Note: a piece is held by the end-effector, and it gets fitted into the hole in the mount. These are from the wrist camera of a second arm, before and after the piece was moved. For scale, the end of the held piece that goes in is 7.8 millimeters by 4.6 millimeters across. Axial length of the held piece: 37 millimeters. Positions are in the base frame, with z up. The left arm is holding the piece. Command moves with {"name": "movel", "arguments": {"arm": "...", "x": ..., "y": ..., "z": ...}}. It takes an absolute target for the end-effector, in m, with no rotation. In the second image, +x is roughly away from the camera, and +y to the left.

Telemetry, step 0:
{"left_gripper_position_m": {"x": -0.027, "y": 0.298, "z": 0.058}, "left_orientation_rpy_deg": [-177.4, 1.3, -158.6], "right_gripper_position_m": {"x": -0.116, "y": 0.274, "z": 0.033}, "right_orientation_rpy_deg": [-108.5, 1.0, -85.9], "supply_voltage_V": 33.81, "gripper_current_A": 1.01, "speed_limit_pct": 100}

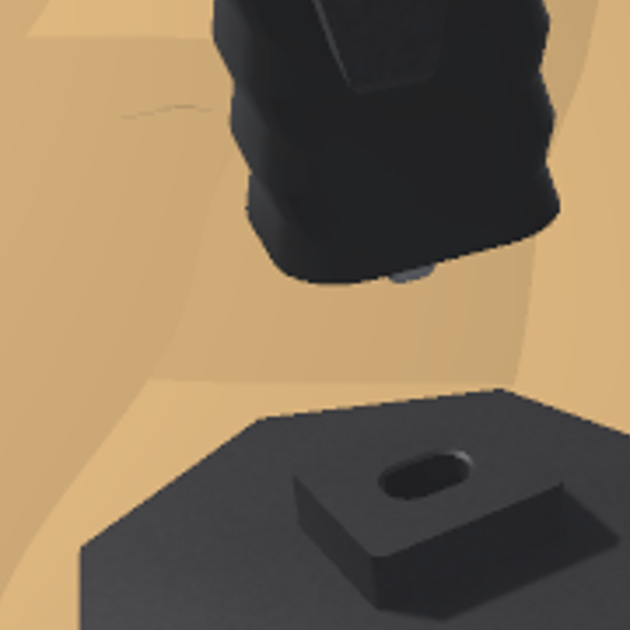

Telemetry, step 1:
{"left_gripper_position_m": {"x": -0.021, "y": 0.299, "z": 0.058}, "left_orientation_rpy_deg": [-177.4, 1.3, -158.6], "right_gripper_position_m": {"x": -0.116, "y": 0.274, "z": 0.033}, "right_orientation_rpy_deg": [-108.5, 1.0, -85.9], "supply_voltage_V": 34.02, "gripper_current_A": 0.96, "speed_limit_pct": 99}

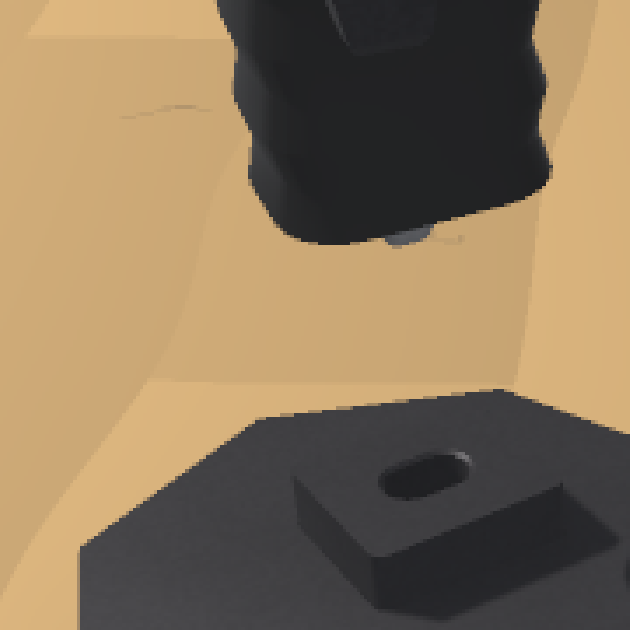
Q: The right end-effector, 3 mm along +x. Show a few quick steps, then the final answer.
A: Now at {"x": -0.116, "y": 0.274, "z": 0.033}
Move by {"x": 0.003, "y": 0.000, "z": 0.000}
x: -0.116 + 0.003 = -0.113
y: 0.274 + 0.000 = 0.274
z: 0.033 + 0.000 = 0.033
Answer: {"name": "movel", "arguments": {"arm": "right", "x": -0.113, "y": 0.274, "z": 0.033}}
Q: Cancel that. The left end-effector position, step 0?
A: {"x": -0.027, "y": 0.298, "z": 0.058}
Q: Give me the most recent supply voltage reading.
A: 34.02 V
